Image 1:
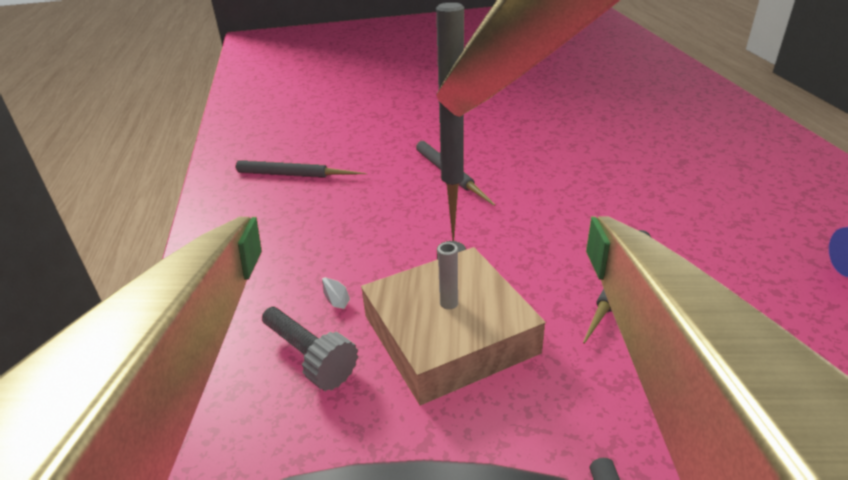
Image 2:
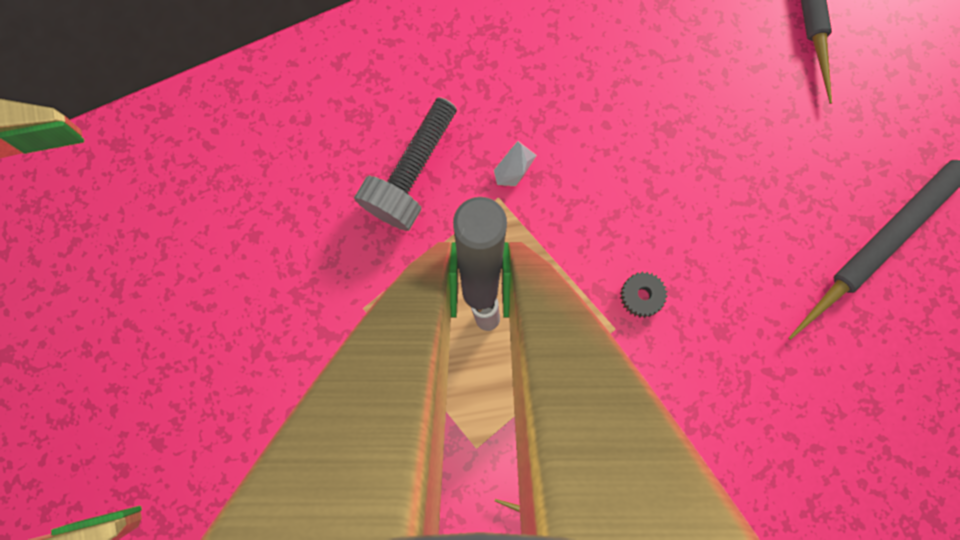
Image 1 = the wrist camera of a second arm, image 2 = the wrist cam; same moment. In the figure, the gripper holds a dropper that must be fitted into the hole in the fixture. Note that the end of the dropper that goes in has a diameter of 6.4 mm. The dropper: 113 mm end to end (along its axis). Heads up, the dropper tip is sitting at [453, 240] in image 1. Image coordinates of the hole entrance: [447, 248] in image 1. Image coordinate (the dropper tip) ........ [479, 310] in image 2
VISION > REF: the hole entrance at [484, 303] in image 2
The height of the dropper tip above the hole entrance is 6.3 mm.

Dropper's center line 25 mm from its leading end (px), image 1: [452, 197]
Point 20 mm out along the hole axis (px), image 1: [446, 215]
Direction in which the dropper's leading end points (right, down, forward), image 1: [0.04, 0.83, 0.55]
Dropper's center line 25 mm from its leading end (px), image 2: [479, 298]
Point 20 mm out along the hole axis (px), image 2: [481, 294]
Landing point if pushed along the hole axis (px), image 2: [480, 312]
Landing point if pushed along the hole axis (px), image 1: [453, 250]
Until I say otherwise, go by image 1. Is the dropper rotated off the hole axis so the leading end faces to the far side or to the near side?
Near side
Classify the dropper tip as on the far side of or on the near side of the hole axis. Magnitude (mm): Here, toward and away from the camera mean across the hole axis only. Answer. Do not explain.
2.0 mm to the near side
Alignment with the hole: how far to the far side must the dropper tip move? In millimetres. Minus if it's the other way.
2.0
